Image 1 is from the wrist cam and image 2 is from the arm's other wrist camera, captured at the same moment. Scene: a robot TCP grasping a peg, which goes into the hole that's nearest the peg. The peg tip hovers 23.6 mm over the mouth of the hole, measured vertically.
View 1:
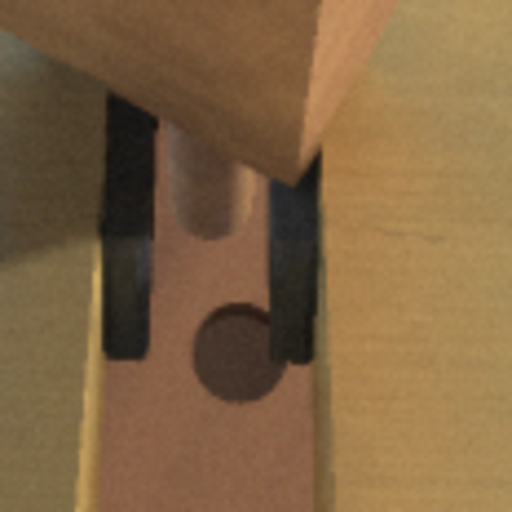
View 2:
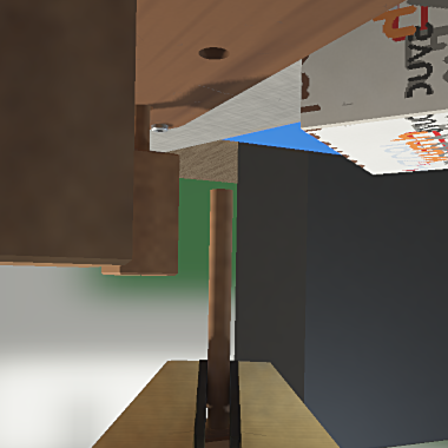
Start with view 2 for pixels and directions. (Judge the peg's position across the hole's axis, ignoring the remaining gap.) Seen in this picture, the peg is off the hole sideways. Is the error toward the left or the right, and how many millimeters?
Toward the right, 2 mm
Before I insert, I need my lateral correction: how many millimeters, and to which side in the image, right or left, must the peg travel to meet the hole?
2 mm, left
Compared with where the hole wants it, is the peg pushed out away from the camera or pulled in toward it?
Pushed out
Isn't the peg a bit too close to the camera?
No
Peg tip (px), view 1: (211, 198)
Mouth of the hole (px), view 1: (239, 352)
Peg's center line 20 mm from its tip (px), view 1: (212, 95)
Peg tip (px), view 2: (221, 190)
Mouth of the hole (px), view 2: (214, 53)
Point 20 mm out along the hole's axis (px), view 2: (212, 166)
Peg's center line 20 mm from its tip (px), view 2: (219, 300)
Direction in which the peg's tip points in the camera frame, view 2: [0.02, -1.00, 0.00]
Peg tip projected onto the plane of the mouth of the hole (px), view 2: (223, 61)
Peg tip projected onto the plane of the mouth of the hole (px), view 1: (209, 289)
